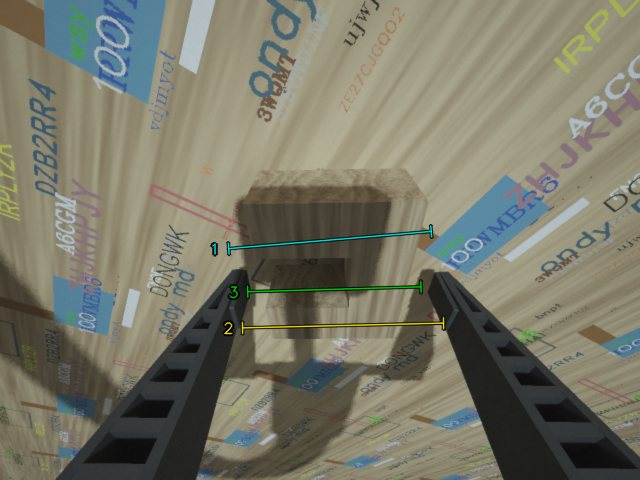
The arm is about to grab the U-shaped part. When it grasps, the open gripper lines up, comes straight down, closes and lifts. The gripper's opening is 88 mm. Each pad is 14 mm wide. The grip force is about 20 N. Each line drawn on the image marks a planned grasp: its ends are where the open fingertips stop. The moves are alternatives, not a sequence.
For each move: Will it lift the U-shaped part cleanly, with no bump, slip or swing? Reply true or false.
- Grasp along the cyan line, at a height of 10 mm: true
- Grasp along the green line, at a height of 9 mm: true
